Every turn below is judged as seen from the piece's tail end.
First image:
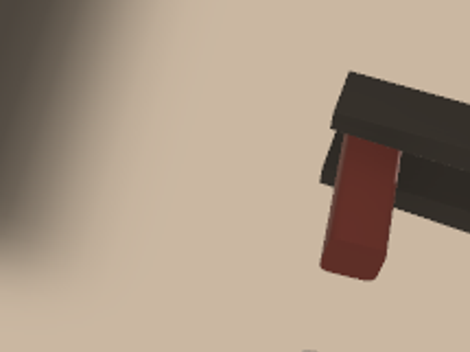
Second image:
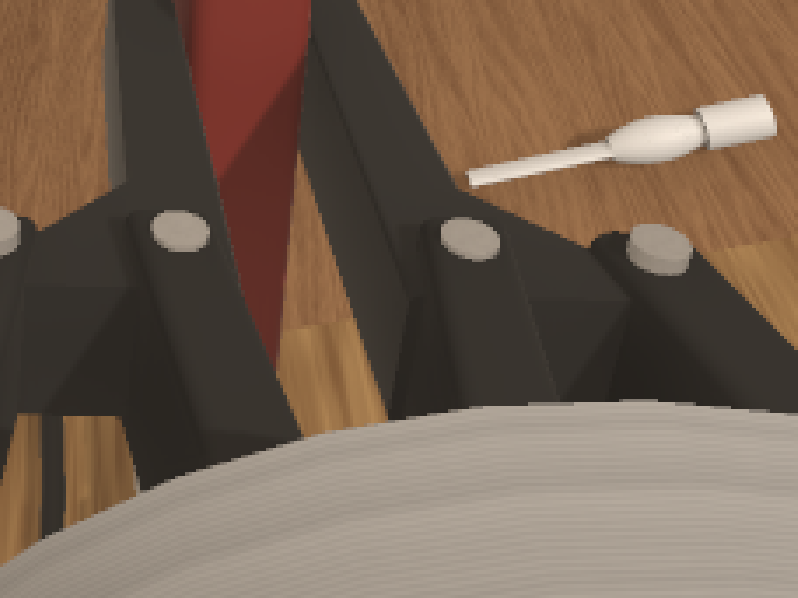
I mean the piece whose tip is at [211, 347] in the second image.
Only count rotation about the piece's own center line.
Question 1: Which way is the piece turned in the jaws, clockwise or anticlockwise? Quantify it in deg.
5° anticlockwise
